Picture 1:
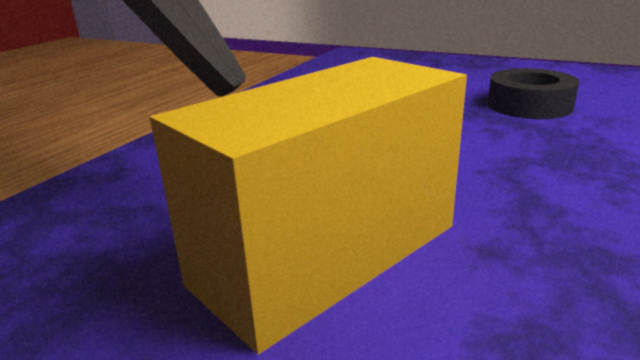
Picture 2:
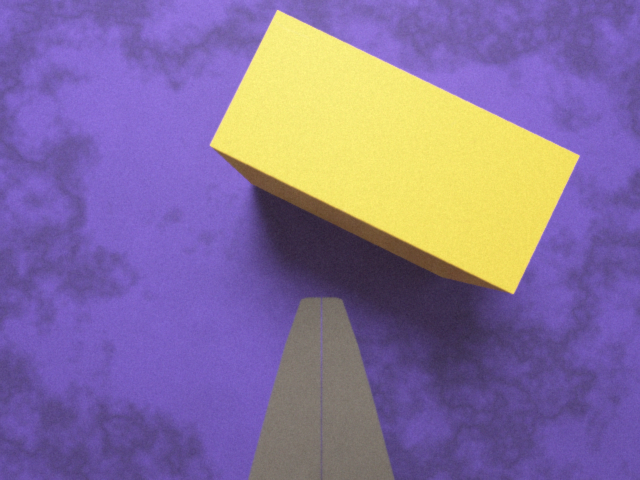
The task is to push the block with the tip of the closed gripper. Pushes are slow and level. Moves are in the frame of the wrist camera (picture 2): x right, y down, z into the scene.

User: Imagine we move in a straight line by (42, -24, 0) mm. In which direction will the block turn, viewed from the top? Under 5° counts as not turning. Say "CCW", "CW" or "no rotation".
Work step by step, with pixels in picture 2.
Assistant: The push goes from (321, 305) to (453, 227).
In picture 2, it goes mostly right.
The center of mass is at (377, 172). Projected to the push's height, it's at (389, 157).
The push's line passes below the center of mass.
Pushing right, below the center of mass, turns it counterclockwise.
Answer: CCW

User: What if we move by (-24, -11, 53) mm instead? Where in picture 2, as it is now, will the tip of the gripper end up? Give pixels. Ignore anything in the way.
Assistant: (269, 260)

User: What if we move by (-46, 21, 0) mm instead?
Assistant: (174, 372)

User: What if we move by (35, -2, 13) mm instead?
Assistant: (423, 293)

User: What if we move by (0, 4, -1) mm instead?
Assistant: (321, 319)

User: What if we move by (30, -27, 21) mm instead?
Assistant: (401, 221)

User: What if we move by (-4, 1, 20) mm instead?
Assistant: (311, 299)

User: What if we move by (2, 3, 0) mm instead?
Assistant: (328, 314)
